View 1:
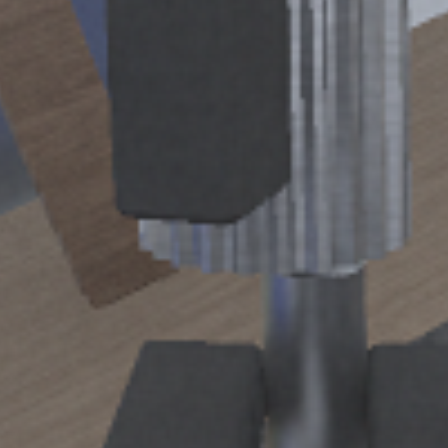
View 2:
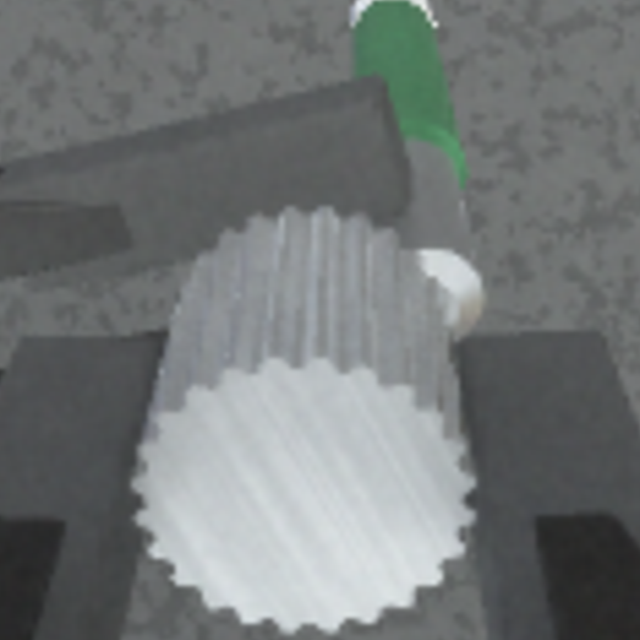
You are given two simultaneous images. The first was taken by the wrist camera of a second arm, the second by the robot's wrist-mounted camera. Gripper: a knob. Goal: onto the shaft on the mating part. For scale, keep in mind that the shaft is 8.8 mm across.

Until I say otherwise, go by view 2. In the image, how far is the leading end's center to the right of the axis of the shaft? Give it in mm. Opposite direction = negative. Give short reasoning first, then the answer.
Leading end at (312, 329), shaft at (428, 310)
Gap along the axis ≈ 2.9 mm
Pushed straight on, it lands at (313, 312)
Its miss has a component of 115.4 px to the left
Scale that way ≈ 13.12 px/mm
Offset = 115.4 / 13.12 = 8.8 mm
Answer: -8.8
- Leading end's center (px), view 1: (275, 234)
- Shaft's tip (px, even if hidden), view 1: (311, 239)
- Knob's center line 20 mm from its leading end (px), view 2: (305, 471)
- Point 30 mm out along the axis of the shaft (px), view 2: (457, 532)
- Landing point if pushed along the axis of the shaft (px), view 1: (276, 271)
